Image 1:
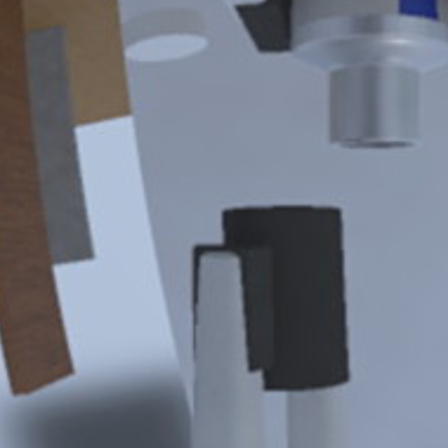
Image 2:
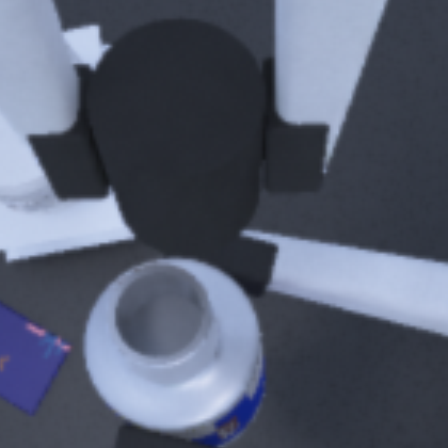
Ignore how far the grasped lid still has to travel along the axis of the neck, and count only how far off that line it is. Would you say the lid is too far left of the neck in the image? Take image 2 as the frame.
No
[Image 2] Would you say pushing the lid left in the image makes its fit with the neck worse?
No
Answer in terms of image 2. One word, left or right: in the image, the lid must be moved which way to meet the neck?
left
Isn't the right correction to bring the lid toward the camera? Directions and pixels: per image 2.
Yes
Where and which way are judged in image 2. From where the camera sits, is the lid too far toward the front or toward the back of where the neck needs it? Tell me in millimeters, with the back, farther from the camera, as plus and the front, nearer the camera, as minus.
+12.5 mm
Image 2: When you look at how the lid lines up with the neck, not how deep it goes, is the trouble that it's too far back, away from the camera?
Yes
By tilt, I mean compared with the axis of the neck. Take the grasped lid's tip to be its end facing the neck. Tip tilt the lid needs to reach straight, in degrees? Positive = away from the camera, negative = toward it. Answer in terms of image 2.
-3°
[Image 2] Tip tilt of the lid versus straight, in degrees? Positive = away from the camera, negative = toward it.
+3°
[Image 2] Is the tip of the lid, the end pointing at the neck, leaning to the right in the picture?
No
